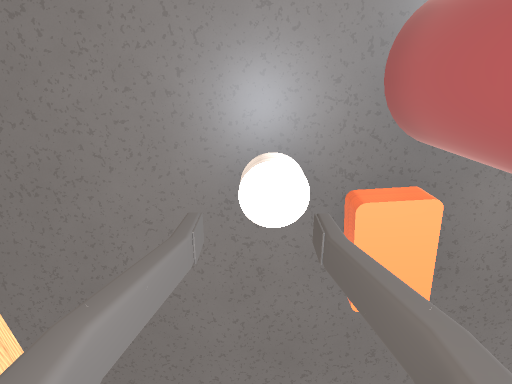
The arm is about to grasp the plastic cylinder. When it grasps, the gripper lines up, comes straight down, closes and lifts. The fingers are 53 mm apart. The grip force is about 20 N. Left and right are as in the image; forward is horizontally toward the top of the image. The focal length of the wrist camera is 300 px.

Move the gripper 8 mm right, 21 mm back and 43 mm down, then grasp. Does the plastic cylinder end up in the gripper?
No

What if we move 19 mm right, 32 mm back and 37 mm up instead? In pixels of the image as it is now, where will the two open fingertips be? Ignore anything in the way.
[239, 341] and [371, 342]

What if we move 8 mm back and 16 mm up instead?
[198, 258] and [318, 259]
